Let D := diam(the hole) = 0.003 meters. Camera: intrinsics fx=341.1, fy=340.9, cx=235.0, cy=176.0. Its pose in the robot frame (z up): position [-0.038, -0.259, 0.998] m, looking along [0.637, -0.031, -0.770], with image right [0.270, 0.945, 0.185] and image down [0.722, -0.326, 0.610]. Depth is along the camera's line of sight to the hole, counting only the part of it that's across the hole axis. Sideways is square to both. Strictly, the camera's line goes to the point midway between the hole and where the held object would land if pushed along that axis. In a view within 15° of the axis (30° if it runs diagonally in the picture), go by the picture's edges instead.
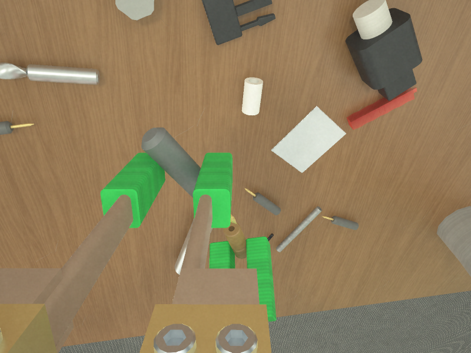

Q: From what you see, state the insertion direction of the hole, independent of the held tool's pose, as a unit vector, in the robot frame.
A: [0.99, 0.00, -0.13]

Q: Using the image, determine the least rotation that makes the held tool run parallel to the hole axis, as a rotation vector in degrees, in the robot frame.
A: [-2, 5, -14]

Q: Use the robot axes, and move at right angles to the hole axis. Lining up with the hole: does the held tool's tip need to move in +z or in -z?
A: -z

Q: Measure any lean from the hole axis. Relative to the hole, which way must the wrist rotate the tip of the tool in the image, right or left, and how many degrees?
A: Left, 14 degrees

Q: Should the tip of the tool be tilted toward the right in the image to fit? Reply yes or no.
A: no

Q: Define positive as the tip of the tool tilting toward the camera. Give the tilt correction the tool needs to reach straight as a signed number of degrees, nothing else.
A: -7

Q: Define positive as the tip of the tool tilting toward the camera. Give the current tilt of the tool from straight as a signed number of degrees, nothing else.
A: 7

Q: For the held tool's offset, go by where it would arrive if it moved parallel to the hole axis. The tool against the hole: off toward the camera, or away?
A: toward the camera

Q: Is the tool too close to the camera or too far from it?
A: Too close

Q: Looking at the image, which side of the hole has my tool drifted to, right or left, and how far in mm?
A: Right, 3 mm

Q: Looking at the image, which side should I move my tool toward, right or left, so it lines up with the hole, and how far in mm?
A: Left, 3 mm
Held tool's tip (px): [236, 223]
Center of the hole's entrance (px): [231, 228]
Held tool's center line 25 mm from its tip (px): [207, 194]
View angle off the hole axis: 35°
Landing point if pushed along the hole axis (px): [238, 228]
